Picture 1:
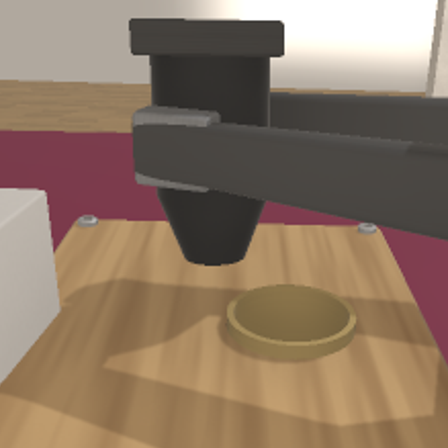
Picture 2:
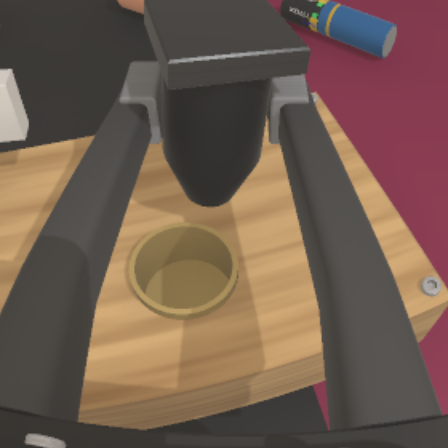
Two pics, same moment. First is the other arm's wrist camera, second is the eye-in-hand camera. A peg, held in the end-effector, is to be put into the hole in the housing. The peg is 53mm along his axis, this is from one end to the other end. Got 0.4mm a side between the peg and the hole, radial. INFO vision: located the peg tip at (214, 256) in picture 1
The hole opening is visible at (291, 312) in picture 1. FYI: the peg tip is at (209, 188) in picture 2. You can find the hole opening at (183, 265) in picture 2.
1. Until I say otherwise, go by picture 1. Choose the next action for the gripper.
Tilt the peg's back end 6 deg towards the camera, pivoting on its lower end. Move the peg 19 mm right and 12 mm towards the camera. Then push it straight in.
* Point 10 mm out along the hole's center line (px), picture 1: (293, 273)
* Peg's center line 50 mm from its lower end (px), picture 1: (209, 37)
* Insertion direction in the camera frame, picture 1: [-0.05, 0.91, 0.42]
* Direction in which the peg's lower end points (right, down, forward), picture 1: [-0.01, 0.95, 0.32]
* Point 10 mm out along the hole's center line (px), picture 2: (179, 245)
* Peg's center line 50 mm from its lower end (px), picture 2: (220, 33)
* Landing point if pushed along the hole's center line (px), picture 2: (210, 206)
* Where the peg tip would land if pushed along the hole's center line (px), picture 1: (214, 287)
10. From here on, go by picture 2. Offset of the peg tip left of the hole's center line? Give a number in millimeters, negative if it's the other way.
-10
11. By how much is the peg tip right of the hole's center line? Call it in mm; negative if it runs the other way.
+10
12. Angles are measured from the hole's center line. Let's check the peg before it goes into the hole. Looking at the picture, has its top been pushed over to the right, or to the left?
Right
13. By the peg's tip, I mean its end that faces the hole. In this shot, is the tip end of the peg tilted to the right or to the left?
It's tilted to the left.
